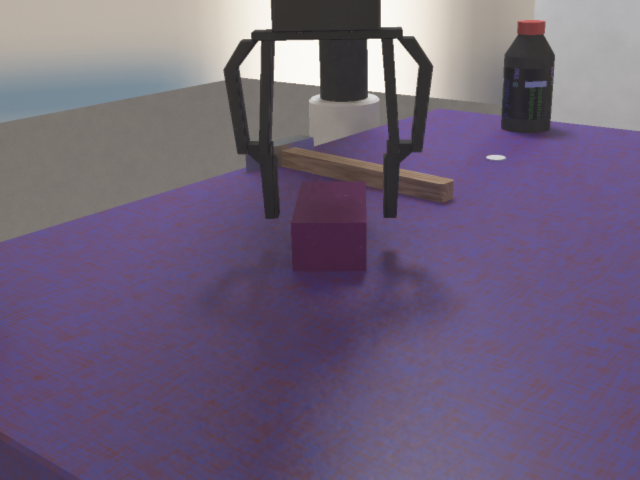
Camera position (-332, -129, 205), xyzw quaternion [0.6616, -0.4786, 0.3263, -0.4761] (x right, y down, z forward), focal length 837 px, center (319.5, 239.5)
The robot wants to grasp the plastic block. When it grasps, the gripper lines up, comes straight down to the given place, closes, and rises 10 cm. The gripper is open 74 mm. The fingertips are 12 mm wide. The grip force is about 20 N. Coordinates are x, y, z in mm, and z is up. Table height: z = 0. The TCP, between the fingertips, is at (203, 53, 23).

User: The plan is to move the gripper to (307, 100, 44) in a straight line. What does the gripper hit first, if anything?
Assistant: Nothing
